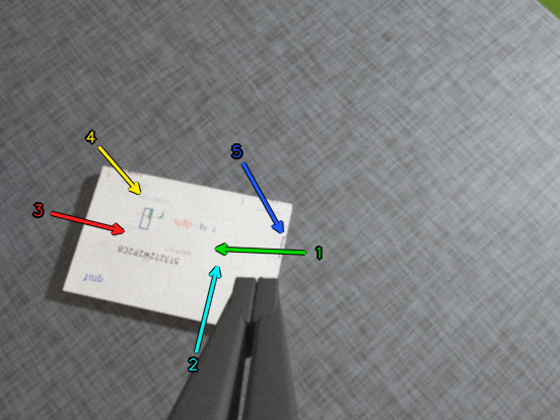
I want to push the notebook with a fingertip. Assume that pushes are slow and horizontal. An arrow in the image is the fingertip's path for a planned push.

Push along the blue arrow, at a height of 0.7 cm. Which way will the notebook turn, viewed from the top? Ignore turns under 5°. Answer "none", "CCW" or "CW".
CW

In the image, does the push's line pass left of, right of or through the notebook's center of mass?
Right of it

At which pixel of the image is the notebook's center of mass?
(182, 247)

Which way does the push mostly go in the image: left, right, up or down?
down
